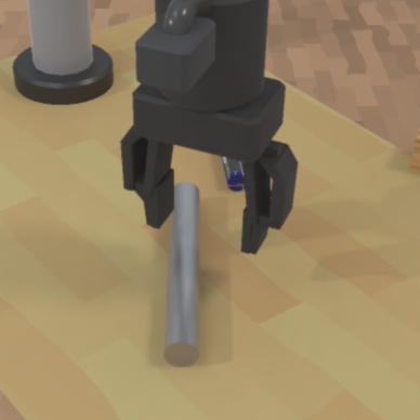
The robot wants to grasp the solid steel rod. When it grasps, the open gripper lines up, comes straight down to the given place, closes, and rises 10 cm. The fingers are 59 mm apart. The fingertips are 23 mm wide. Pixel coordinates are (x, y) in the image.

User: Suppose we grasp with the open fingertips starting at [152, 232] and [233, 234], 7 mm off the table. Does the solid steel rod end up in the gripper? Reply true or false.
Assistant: true
